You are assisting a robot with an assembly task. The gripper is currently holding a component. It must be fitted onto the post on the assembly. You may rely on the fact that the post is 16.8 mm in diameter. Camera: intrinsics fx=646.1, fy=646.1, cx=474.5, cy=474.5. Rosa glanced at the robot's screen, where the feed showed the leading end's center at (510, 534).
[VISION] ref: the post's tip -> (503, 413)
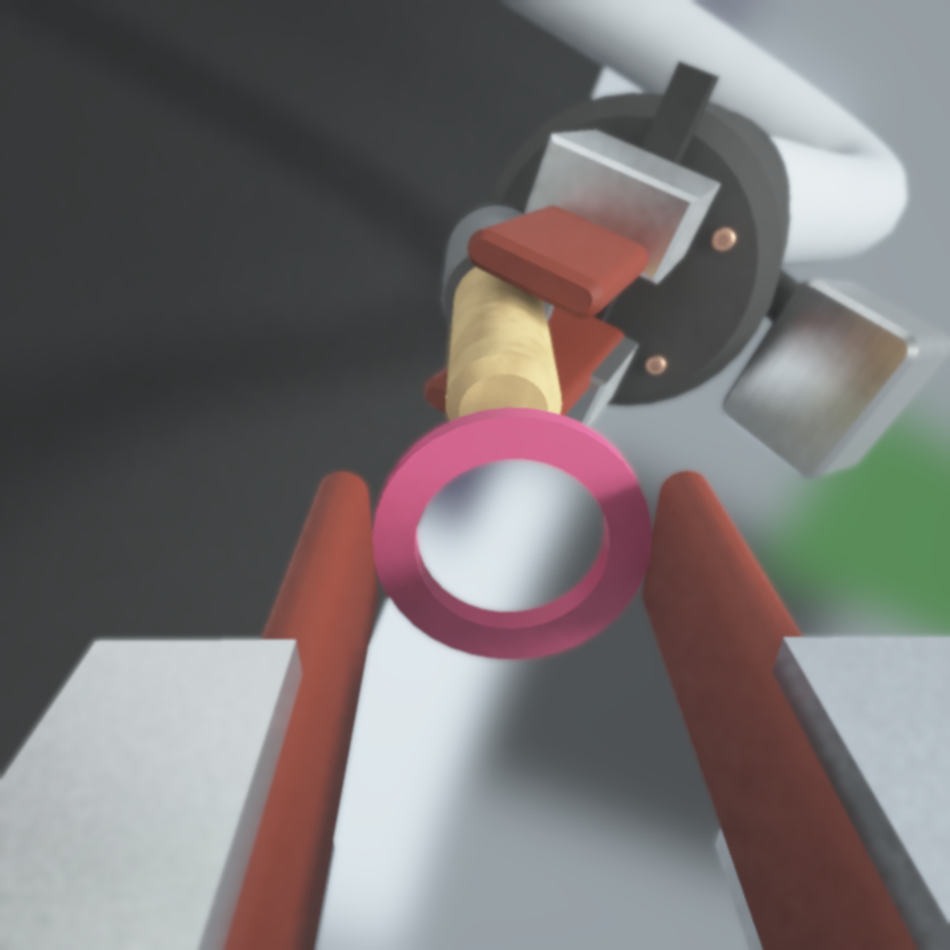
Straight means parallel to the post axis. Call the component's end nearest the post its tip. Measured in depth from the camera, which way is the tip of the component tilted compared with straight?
Away from the camera
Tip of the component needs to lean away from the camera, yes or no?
No
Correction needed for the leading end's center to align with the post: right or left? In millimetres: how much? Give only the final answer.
0 mm
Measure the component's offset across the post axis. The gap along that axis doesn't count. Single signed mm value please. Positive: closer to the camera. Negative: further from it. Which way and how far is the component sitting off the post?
-14
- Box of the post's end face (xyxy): [459, 374, 548, 449]
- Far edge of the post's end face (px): (505, 449)
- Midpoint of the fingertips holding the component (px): (511, 539)
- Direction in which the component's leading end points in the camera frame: [0.00, -0.41, 0.91]
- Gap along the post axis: 10 mm
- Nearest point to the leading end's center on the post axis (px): (505, 454)
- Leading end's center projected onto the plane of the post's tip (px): (508, 490)
